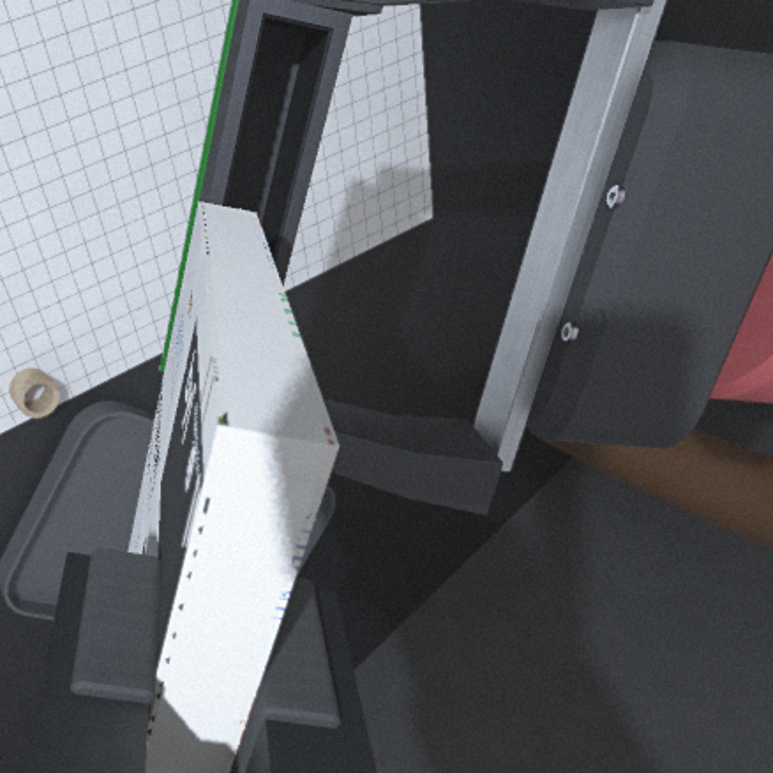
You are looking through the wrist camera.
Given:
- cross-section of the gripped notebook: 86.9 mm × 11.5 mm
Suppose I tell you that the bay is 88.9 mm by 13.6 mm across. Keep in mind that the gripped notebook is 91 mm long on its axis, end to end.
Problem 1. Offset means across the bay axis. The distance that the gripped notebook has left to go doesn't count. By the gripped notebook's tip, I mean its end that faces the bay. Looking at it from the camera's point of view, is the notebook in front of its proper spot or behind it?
behind
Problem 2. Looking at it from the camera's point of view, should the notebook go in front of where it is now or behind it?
front
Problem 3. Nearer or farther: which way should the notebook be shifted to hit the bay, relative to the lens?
Nearer
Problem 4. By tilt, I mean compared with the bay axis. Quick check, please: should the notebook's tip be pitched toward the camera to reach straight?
No
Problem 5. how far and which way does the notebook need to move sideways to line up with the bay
20.5 mm right
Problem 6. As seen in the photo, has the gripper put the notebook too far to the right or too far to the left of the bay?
It has put it too far to the left.
